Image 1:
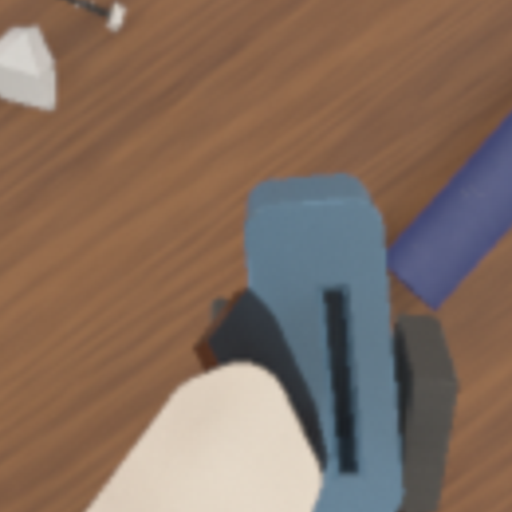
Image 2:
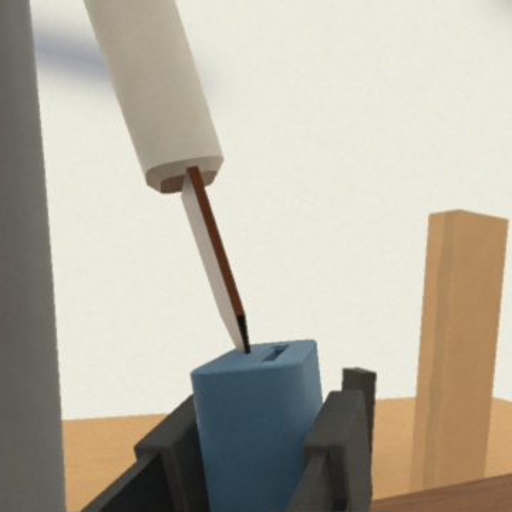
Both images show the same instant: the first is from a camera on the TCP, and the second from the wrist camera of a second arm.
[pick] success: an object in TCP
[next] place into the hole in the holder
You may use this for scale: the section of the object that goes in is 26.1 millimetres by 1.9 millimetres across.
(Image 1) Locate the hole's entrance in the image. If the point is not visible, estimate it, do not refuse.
[341, 385]
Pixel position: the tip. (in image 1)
[292, 360]
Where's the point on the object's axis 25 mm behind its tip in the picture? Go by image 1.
[261, 417]
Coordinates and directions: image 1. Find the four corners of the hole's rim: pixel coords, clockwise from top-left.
[323, 291], [343, 289], [358, 475], [339, 477]
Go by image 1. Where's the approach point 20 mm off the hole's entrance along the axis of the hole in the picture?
[348, 422]
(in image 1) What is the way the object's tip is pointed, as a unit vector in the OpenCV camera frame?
[0.09, -0.38, 0.92]
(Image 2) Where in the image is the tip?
[243, 351]
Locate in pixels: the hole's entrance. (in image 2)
[272, 352]
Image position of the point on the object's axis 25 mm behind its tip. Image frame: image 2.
[204, 232]
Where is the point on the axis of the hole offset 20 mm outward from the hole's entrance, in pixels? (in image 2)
[260, 252]
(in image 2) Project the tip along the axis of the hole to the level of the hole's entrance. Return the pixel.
[243, 353]
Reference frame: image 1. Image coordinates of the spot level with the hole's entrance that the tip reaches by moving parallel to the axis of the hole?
[292, 359]
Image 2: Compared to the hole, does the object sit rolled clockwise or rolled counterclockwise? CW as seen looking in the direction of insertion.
Counterclockwise
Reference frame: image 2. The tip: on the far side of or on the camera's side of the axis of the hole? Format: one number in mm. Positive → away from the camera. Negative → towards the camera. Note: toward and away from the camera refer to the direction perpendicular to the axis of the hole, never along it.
5.4
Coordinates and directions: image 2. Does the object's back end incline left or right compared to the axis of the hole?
Left
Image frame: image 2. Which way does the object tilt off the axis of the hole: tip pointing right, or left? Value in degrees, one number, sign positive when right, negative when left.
10.3
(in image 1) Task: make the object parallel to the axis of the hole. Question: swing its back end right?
Yes
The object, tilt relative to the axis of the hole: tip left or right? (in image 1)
Right
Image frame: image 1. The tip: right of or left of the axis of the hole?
Left
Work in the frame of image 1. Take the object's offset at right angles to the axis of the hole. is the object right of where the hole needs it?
no
